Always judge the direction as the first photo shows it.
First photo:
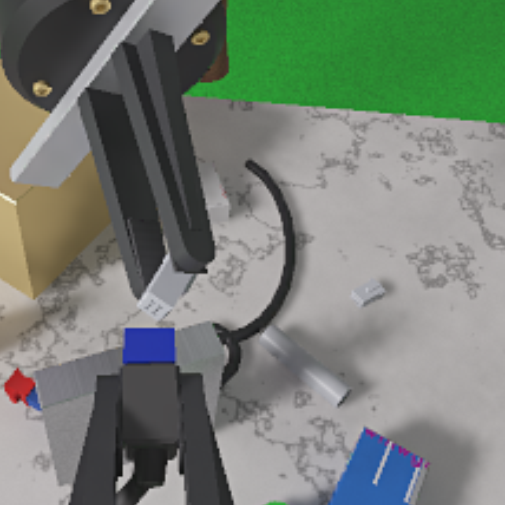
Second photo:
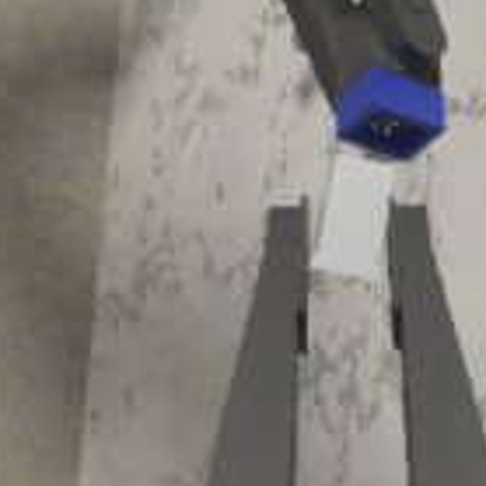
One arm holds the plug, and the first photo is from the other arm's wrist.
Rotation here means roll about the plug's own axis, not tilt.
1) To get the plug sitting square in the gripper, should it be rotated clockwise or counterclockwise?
clockwise
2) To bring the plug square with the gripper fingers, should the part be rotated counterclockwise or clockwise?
clockwise
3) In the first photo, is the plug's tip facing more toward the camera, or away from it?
toward
